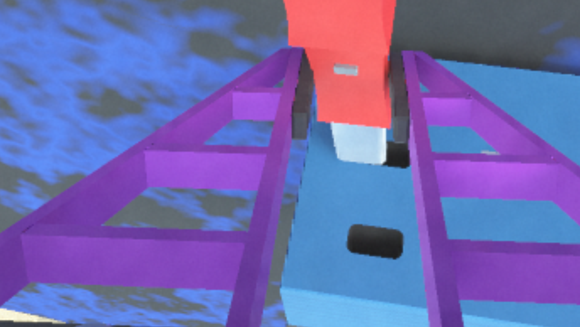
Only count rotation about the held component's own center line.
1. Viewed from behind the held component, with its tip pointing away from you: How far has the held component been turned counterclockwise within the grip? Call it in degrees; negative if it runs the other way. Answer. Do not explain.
-6.6

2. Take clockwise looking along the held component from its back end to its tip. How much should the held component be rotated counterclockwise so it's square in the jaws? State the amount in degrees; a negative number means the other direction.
6.6

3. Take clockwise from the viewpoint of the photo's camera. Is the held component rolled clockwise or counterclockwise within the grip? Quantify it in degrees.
clockwise, 6.6°
